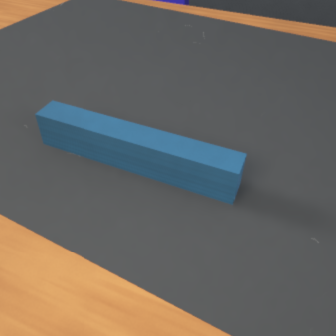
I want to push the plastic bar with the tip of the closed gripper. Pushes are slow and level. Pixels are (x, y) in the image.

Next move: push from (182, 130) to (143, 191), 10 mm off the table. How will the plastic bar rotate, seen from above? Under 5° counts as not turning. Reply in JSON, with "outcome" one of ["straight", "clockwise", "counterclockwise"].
{"outcome": "clockwise"}
